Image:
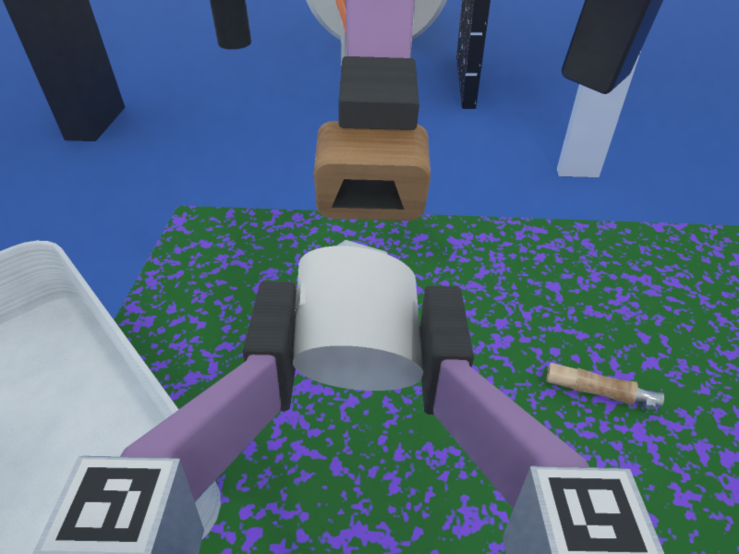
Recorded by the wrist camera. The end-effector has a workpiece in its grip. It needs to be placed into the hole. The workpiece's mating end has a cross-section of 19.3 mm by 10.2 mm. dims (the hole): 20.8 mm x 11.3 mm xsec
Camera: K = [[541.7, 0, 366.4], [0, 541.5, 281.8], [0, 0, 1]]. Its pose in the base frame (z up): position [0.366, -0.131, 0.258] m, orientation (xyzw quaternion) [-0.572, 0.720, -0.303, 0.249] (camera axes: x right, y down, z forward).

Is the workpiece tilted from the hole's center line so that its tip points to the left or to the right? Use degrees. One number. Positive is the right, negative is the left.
-2

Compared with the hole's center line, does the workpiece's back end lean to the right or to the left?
right

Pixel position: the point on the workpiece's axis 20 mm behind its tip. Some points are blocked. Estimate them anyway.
(359, 318)

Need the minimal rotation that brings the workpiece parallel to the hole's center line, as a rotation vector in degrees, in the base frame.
[0, 0, -2]

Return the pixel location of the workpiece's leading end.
(358, 255)

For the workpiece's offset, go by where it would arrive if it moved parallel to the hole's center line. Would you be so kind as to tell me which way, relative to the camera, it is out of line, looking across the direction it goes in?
Away from the camera

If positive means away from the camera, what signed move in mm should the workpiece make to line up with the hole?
-8.6 mm

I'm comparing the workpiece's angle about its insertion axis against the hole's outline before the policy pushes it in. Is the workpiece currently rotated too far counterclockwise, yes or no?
No.

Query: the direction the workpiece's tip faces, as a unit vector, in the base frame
[0.96, -0.20, 0.20]

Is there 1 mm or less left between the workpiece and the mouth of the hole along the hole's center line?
no

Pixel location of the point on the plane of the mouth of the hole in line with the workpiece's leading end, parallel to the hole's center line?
(359, 215)

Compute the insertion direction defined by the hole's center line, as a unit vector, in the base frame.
[0.95, -0.23, 0.20]

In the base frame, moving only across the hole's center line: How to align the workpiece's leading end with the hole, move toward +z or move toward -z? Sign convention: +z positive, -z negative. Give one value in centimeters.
0.84

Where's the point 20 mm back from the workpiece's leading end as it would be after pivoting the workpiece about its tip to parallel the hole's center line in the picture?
(356, 318)

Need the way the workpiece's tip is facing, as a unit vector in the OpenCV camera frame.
[-0.02, -0.82, 0.57]

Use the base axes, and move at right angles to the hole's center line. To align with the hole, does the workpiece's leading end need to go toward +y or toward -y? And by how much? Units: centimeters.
-y, 0.22 cm

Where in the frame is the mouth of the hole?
(368, 194)
